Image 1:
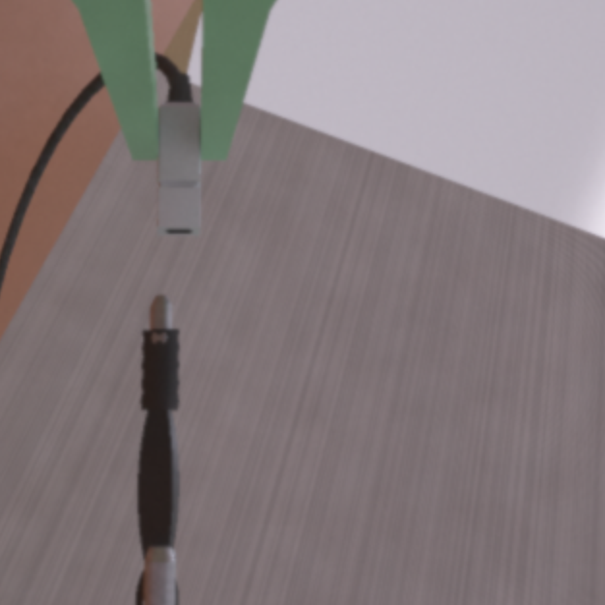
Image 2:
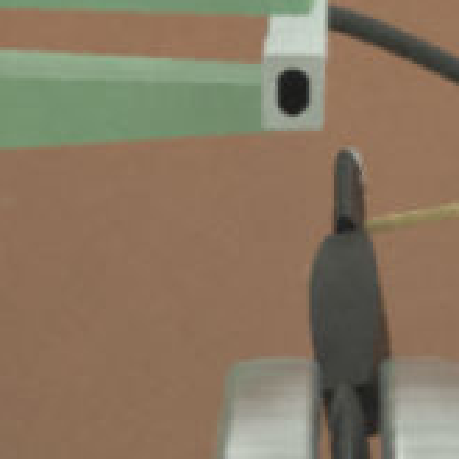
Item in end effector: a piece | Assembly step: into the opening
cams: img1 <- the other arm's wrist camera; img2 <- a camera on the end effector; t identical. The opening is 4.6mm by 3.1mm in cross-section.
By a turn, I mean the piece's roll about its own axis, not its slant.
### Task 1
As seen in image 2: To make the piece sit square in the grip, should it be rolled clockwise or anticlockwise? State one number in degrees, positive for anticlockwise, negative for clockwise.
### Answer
-10
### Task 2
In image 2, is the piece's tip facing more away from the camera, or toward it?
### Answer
away
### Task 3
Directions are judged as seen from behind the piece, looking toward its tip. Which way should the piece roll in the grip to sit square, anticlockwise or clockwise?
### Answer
clockwise
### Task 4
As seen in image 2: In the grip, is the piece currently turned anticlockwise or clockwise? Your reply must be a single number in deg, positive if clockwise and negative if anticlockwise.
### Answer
-10
